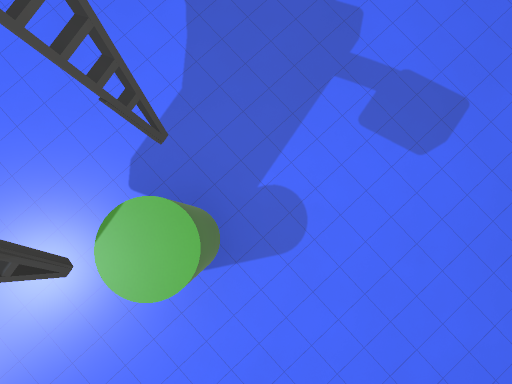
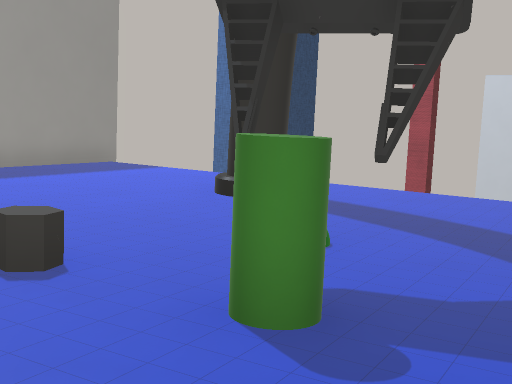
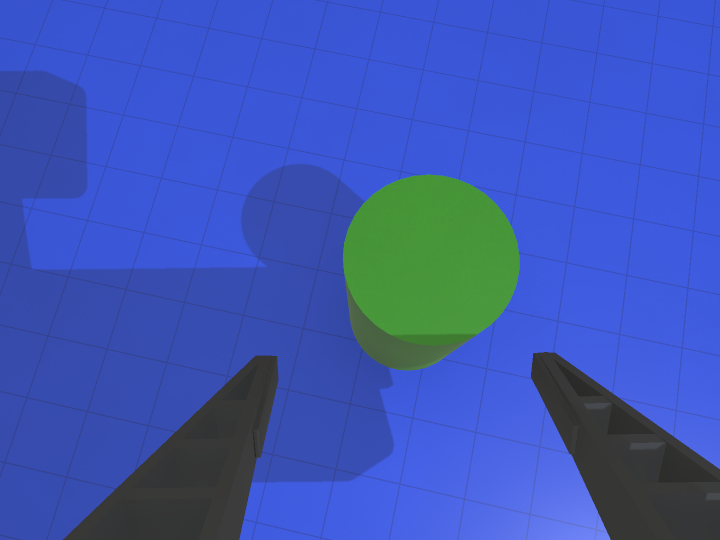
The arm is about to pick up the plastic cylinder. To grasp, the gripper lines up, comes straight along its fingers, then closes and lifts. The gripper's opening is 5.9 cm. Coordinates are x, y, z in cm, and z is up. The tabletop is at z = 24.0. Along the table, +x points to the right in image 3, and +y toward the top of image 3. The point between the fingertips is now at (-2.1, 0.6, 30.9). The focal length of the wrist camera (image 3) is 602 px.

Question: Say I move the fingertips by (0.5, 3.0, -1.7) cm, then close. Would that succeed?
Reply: Yes.

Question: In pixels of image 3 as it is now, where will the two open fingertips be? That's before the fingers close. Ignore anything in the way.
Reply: (308, 261) and (525, 259)
